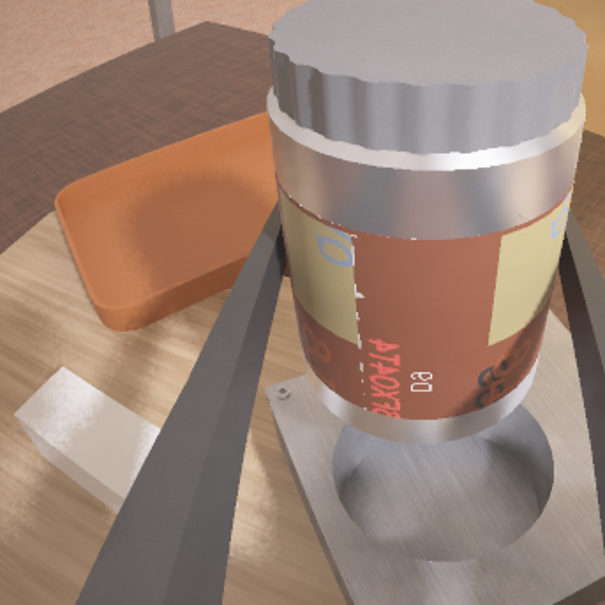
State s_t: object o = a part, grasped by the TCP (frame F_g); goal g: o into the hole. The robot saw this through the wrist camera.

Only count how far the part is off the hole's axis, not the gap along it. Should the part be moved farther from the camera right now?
No
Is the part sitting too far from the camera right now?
Yes
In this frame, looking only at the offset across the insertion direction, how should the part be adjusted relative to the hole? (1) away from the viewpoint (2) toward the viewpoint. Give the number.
2
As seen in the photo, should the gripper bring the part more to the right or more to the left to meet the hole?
It should bring it more to the right.
